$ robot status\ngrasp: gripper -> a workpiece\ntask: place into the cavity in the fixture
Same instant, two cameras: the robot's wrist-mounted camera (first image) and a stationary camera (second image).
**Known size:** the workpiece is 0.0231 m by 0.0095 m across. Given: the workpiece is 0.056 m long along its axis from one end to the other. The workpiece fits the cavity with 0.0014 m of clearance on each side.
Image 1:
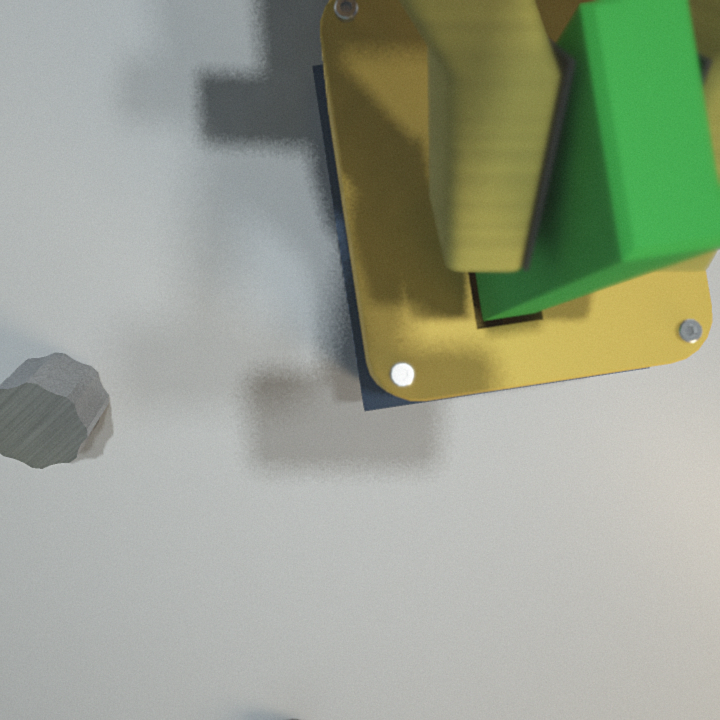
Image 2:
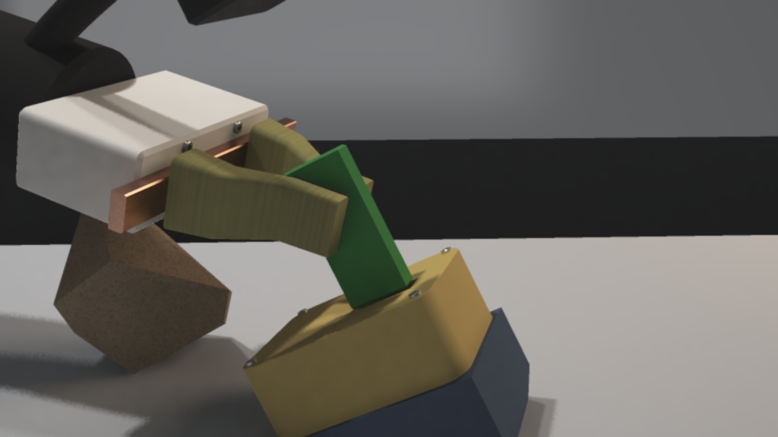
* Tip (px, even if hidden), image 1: (497, 255)
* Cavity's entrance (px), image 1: (499, 254)
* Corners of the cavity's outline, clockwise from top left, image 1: (455, 190), (521, 180), (543, 319), (476, 329)
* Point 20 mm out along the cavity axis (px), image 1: (532, 226)
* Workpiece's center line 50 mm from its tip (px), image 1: (627, 146)
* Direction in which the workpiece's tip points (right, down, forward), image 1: [0.00, 0.03, 1.00]
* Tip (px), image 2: (383, 295)
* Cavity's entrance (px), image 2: (383, 295)
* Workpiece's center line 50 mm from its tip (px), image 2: (321, 173)
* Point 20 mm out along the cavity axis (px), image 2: (359, 247)
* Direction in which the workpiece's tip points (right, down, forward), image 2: [0.45, 0.89, 0.10]
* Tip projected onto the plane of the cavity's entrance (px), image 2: (383, 296)
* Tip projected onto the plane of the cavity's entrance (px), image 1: (497, 255)
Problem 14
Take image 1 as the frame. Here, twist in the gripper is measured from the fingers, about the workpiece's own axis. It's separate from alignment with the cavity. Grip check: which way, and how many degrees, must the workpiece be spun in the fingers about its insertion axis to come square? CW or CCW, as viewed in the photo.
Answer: CW 9°
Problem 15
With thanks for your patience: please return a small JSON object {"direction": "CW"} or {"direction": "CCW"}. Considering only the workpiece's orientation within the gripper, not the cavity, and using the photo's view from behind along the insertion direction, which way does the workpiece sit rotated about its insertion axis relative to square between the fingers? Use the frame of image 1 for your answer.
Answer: {"direction": "CCW"}
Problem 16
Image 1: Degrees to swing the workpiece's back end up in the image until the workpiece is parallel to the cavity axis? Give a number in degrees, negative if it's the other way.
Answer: 0
